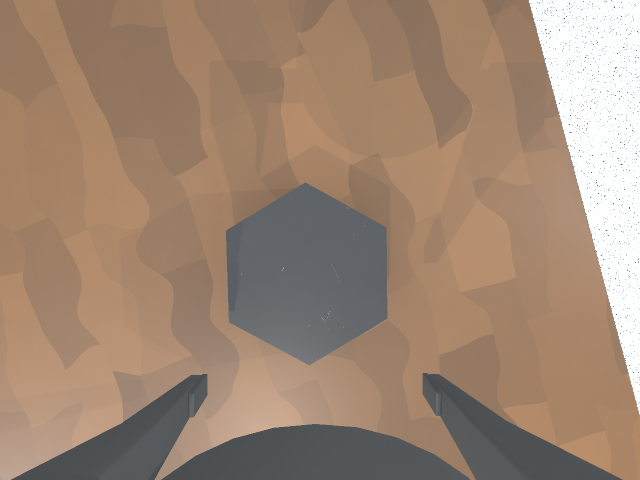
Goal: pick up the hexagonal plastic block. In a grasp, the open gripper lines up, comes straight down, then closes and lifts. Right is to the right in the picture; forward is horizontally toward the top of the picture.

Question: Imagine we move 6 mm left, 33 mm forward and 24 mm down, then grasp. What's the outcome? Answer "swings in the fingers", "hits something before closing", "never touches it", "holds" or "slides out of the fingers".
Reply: never touches it

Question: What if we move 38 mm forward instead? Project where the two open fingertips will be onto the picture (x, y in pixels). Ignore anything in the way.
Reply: (206, 289) and (423, 289)

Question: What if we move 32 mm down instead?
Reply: (227, 355) and (403, 354)

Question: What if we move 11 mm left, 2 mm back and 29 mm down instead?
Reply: (202, 361) and (380, 361)
